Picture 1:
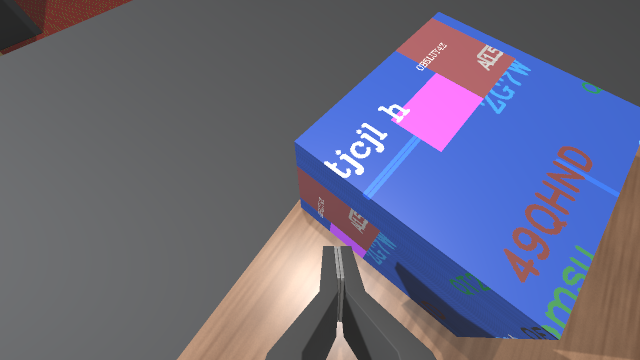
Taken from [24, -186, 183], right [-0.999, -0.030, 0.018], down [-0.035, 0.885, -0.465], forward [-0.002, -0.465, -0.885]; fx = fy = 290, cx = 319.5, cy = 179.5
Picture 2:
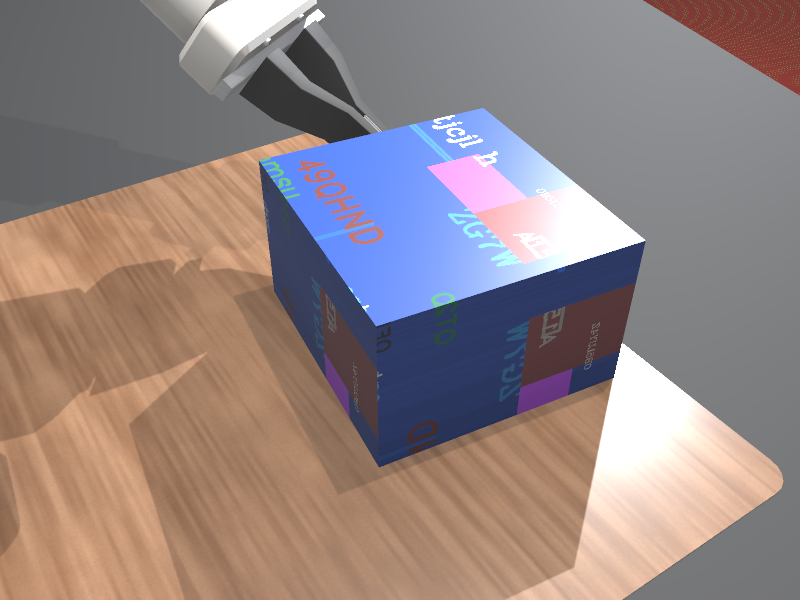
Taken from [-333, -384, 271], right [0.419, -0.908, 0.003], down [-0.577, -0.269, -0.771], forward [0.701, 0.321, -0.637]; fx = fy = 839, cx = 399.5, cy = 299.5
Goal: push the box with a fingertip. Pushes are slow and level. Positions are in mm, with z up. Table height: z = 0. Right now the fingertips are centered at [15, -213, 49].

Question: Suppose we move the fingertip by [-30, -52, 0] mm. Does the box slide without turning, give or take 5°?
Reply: No.

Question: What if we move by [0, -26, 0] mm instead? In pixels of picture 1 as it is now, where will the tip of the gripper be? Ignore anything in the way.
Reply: [336, 212]

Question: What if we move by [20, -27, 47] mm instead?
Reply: [288, 160]

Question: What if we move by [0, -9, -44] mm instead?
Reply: [331, 266]
